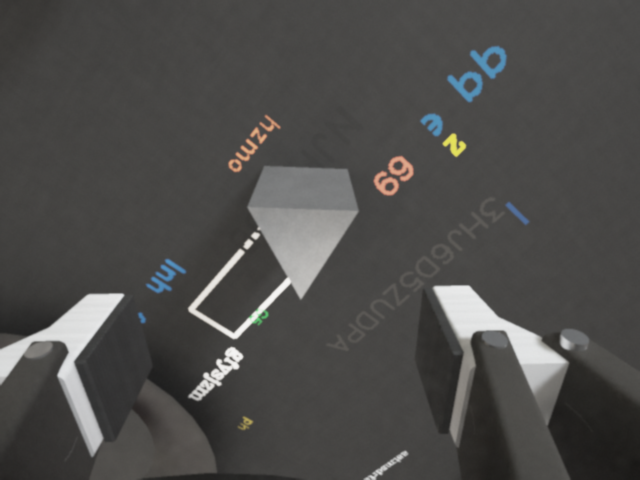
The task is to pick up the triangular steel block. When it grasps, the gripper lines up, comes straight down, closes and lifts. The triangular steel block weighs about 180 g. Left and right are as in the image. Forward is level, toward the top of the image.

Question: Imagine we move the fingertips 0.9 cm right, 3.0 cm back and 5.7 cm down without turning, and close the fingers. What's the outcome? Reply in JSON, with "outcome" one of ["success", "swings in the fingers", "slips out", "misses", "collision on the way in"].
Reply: {"outcome": "misses"}
